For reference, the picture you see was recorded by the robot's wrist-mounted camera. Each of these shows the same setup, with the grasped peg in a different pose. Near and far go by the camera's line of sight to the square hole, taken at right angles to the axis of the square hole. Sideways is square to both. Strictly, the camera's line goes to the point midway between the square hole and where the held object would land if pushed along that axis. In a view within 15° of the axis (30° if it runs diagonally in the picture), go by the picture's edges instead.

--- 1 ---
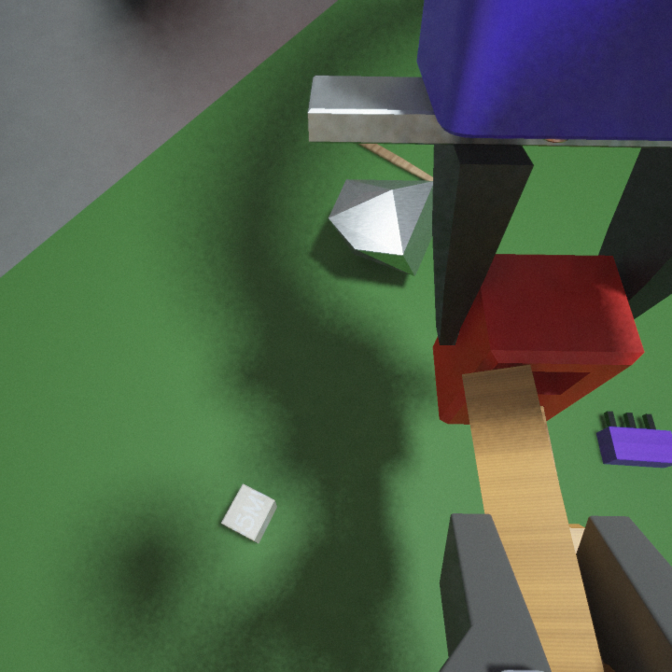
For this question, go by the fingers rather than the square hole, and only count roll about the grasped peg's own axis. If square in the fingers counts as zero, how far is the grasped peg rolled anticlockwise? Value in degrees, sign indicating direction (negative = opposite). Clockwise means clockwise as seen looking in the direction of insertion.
19
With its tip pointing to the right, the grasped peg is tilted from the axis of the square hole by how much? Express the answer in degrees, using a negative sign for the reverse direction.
-2
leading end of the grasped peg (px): [495, 380]
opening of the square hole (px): [543, 383]
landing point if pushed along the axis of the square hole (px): [495, 376]
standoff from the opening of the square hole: 1.0 mm

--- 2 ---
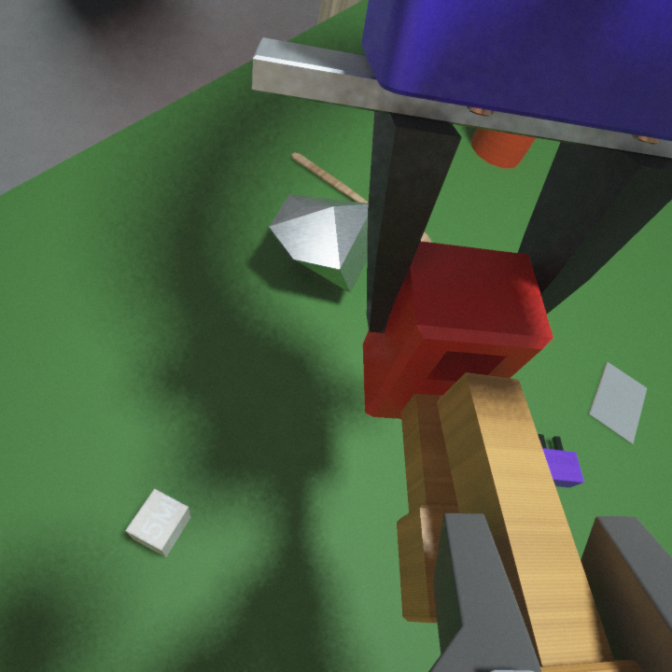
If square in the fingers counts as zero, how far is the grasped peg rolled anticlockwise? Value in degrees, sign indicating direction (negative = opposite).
-17
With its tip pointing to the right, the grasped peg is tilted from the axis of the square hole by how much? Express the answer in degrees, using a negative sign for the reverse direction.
-4
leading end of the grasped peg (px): [476, 390]
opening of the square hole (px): [464, 368]
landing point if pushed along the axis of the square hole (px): [472, 368]
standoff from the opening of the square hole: 6.5 mm

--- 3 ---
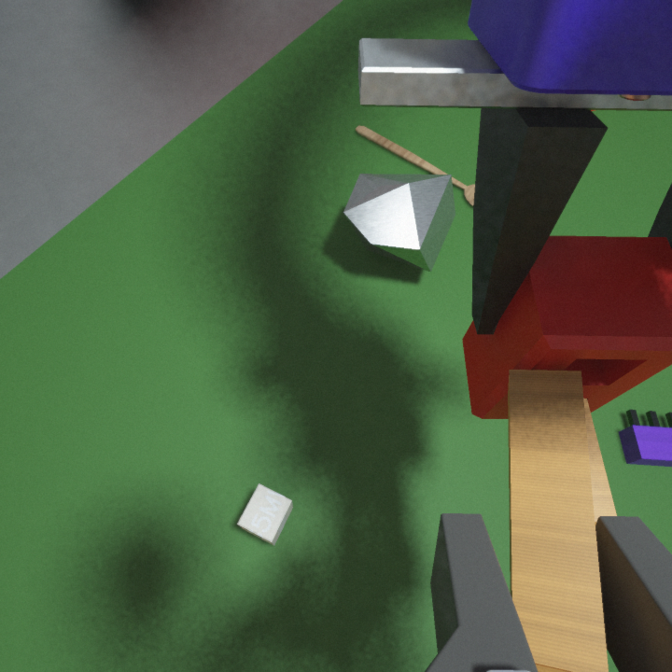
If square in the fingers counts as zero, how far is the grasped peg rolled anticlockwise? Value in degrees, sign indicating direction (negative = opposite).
18
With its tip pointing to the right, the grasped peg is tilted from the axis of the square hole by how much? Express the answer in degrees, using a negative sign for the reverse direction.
8
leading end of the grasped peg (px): [541, 382]
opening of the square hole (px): [593, 373]
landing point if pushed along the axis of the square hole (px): [540, 377]
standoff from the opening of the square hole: 1.5 mm

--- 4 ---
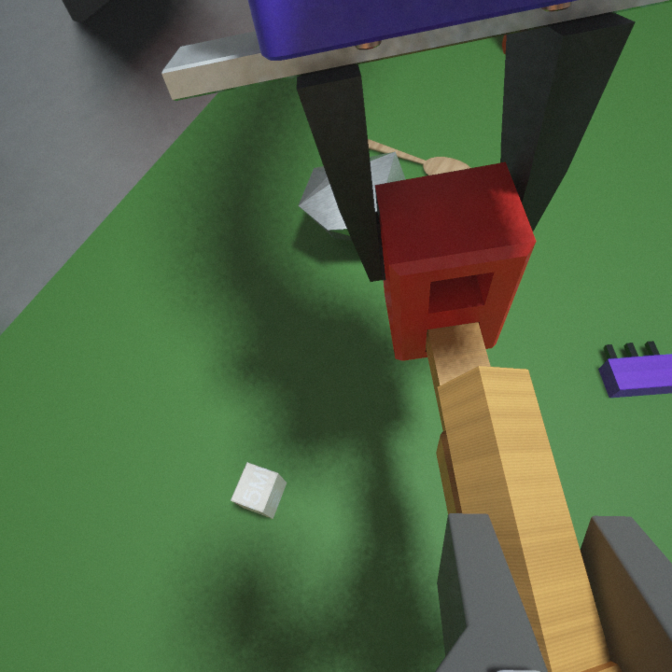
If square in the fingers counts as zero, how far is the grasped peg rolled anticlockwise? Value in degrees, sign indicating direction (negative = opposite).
-24
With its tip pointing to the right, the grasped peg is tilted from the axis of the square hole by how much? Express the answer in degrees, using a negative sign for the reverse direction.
1
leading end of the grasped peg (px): [481, 378]
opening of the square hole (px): [459, 294]
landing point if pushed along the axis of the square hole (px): [459, 293]
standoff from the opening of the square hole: 24.8 mm

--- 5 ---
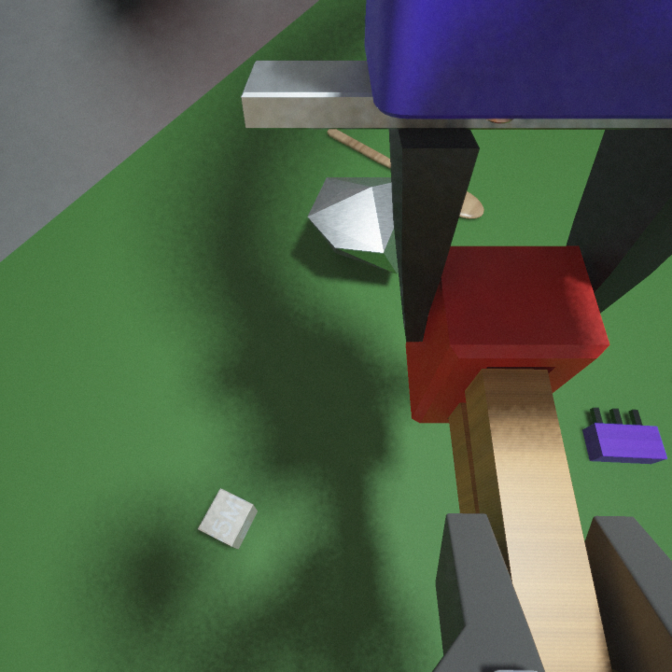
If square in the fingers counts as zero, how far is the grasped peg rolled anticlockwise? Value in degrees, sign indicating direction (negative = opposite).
0
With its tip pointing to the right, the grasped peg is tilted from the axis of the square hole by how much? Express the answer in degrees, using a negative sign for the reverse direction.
1
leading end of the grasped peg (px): [503, 380]
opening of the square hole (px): [509, 379]
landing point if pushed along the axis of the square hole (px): [503, 379]
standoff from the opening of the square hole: 0.3 mm

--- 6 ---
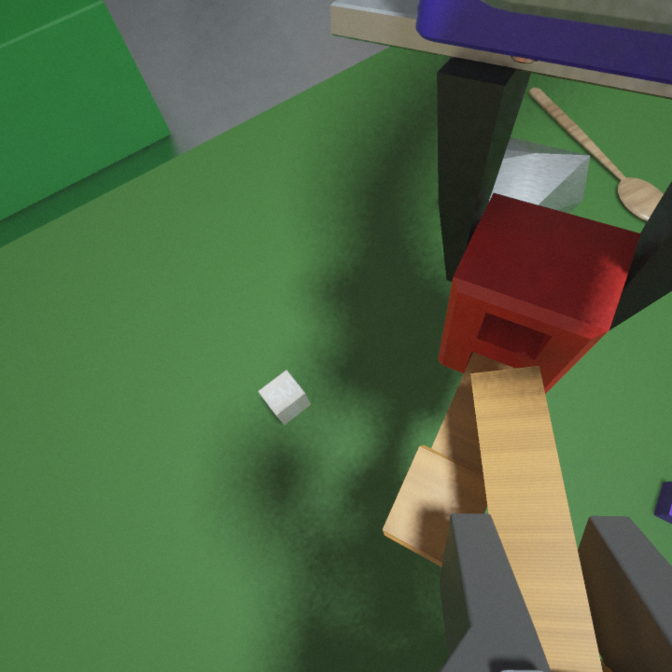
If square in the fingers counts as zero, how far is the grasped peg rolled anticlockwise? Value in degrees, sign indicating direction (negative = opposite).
21
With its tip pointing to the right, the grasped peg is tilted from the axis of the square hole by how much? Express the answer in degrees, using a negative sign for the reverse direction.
-27
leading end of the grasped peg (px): [505, 381]
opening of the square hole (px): [511, 337]
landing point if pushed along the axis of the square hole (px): [521, 341]
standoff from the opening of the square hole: 11.8 mm

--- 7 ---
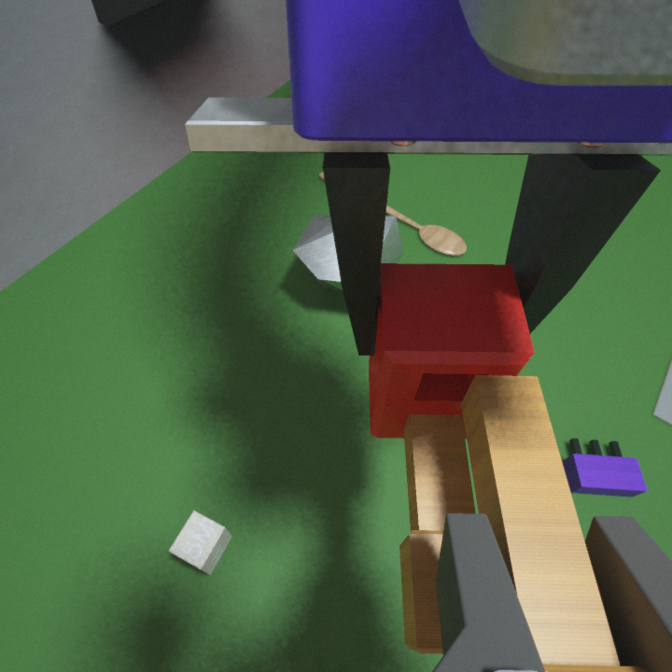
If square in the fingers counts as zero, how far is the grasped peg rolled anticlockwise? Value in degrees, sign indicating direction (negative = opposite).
0
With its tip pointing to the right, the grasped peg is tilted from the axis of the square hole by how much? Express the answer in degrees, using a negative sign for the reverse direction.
-1
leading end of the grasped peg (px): [497, 390]
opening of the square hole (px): [448, 388]
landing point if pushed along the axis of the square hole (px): [496, 388]
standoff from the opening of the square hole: 0.7 mm

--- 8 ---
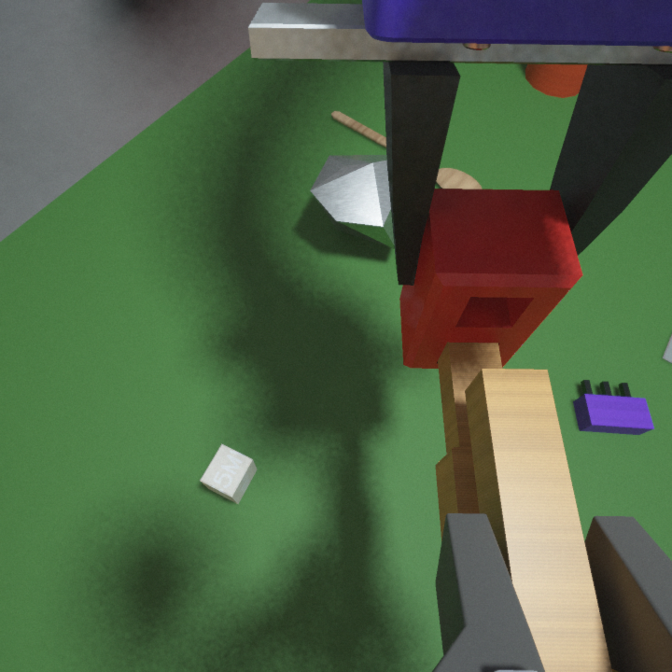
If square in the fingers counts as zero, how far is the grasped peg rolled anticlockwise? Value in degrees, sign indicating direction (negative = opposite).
0
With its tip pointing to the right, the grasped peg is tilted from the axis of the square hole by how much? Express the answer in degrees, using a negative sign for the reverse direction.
0
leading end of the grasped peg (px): [503, 380]
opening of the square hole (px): [492, 313]
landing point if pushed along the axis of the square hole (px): [492, 313]
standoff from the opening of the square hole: 19.3 mm
